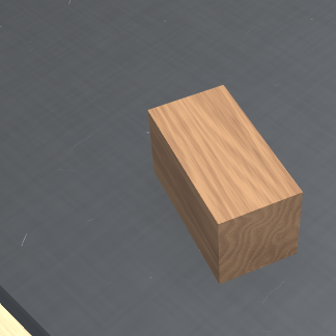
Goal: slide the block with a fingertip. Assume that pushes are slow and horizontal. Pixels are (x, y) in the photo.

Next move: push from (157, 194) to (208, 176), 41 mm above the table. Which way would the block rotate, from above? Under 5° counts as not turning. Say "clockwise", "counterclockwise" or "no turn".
no turn
